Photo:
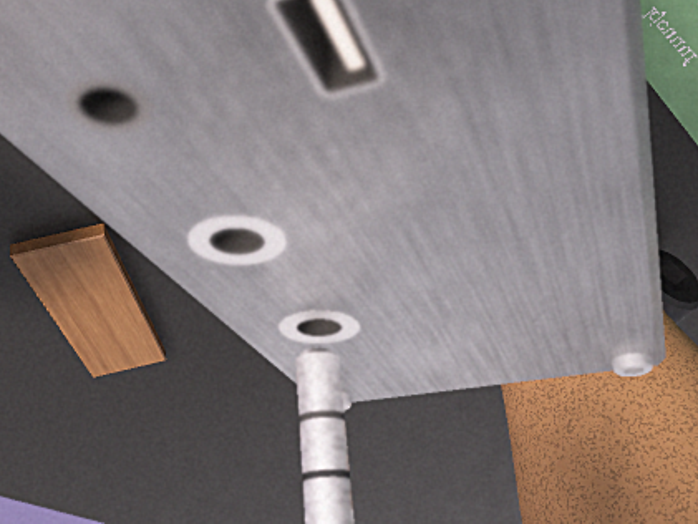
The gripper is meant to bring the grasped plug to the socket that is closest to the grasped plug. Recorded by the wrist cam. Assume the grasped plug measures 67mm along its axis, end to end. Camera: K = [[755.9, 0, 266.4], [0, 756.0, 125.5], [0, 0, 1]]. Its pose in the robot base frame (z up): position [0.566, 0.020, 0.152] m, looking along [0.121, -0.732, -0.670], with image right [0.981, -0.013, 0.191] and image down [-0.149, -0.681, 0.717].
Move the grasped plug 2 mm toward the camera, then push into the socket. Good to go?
Not yet. Swing the grasped plug's back end 3° left and 4° toward the camera, pivoting on its tip. Then make that move, and slide it straight in.

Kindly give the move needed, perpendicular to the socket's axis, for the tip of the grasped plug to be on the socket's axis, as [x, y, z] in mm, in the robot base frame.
[0.3, 1.7, 0.2]

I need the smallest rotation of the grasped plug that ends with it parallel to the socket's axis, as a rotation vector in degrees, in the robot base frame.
[-4, -3, -1]

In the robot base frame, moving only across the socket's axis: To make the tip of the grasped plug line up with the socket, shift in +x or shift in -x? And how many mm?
0 mm

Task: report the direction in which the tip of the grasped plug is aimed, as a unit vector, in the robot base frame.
[0.15, 0.16, -0.98]
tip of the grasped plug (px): [316, 352]
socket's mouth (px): [319, 327]
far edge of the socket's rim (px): [319, 336]
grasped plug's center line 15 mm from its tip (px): [325, 461]
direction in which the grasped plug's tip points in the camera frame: [-0.04, -0.83, 0.56]
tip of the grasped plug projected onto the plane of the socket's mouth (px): [316, 332]
